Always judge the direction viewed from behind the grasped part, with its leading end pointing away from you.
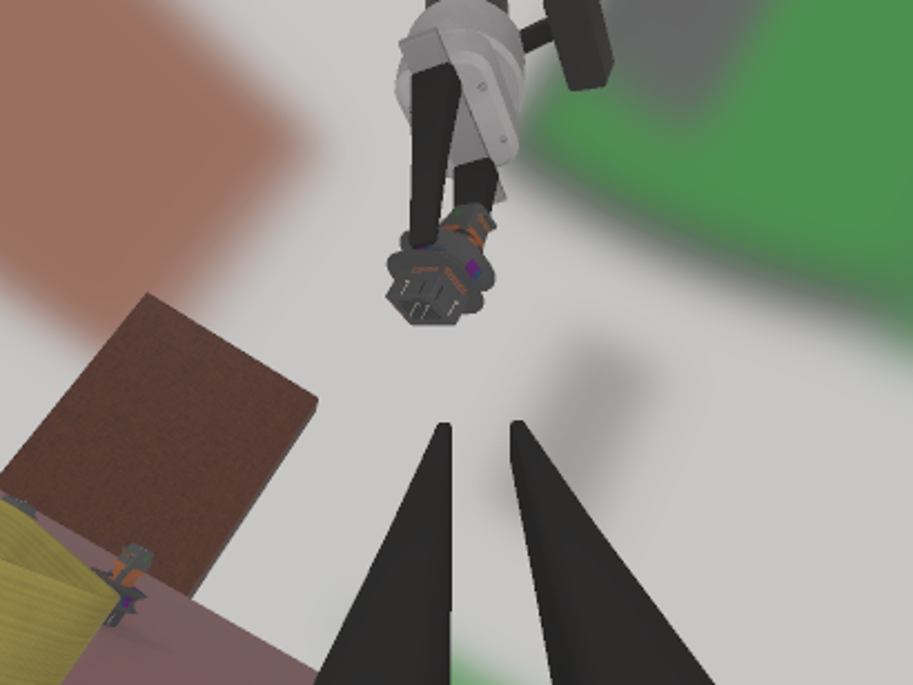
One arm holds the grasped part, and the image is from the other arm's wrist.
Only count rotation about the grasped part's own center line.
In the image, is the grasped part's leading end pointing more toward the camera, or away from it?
toward
